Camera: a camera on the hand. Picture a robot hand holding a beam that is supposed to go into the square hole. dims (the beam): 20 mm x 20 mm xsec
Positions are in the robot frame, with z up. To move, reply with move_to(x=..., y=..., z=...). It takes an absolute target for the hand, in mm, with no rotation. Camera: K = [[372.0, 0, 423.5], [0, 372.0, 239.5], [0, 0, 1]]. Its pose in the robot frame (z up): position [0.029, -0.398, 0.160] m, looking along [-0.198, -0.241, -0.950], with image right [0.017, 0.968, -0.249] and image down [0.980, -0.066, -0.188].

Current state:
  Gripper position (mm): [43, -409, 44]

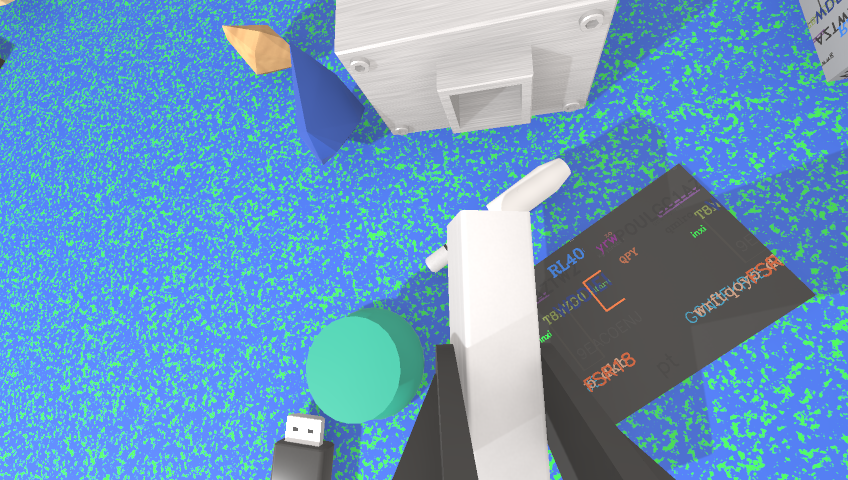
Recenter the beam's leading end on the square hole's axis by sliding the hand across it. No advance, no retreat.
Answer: move_to(x=43, y=-407, z=43)
